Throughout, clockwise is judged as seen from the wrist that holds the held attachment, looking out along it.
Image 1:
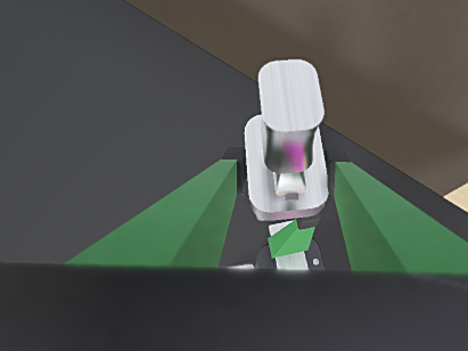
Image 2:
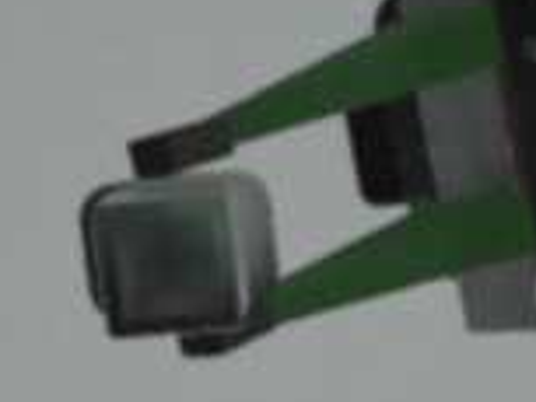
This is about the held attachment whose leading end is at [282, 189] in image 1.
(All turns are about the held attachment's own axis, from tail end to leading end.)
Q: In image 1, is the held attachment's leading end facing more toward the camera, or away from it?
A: away
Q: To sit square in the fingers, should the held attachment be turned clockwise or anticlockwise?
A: clockwise
